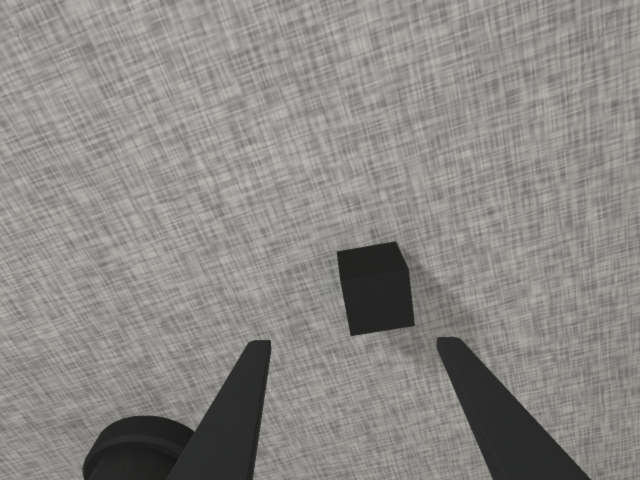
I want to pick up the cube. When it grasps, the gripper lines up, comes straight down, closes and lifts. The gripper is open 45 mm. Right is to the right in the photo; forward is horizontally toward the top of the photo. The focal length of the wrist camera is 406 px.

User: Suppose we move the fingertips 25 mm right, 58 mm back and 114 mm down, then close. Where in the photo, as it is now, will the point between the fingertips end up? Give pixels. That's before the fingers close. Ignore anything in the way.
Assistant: (374, 302)

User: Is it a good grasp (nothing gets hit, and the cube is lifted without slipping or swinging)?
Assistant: Yes.

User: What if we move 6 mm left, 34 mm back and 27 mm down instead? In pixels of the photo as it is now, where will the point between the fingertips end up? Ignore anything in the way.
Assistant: (328, 373)

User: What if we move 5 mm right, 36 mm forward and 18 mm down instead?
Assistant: (372, 194)

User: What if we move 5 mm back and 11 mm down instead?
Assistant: (350, 333)

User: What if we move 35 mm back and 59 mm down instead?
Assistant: (339, 324)

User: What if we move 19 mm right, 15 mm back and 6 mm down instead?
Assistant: (412, 371)

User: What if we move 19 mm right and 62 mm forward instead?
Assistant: (452, 101)
